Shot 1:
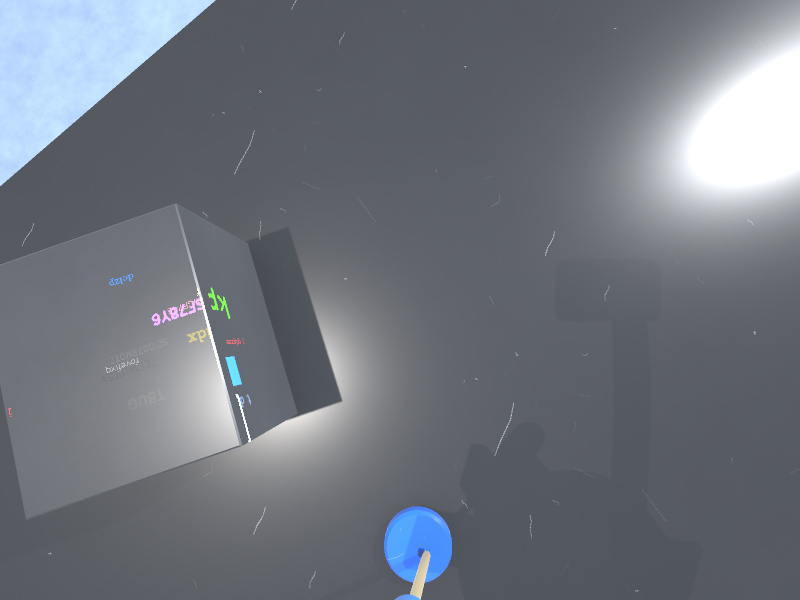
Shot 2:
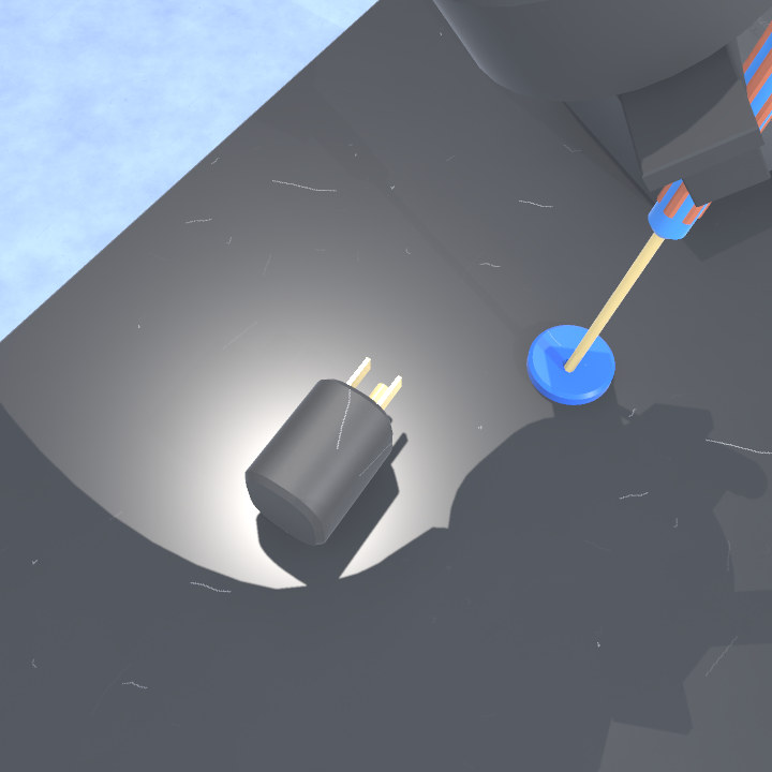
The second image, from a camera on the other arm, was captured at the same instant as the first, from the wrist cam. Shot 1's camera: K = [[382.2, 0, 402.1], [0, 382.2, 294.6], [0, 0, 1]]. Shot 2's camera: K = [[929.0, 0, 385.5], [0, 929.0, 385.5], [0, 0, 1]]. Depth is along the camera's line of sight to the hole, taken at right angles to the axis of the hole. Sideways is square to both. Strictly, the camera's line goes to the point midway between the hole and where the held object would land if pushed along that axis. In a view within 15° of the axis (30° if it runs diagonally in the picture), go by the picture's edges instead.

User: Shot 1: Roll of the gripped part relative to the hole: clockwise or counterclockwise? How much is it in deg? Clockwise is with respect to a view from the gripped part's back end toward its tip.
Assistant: 0 deg
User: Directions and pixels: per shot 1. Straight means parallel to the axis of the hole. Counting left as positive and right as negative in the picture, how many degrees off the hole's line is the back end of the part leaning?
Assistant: 4°
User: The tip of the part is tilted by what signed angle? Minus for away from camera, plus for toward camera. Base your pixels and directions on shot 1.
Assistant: -15°
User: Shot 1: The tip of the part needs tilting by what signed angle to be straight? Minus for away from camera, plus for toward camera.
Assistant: +15°
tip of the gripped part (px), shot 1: (426, 554)
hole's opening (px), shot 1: (421, 552)
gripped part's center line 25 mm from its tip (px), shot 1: (422, 570)
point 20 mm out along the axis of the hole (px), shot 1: (421, 579)
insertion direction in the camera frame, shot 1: [0.05, 0.12, 0.99]
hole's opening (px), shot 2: (567, 363)
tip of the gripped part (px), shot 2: (568, 369)
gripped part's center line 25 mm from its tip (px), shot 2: (597, 326)
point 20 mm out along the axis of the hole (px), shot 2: (578, 334)
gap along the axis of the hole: 0.6 mm
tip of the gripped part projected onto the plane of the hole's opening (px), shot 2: (568, 369)
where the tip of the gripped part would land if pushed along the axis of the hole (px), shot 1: (426, 554)
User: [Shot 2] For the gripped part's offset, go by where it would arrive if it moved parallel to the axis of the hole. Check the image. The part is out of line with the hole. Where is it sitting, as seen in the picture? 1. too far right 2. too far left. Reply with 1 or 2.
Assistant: 1
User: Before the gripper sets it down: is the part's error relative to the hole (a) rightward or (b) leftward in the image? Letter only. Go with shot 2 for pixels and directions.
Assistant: a
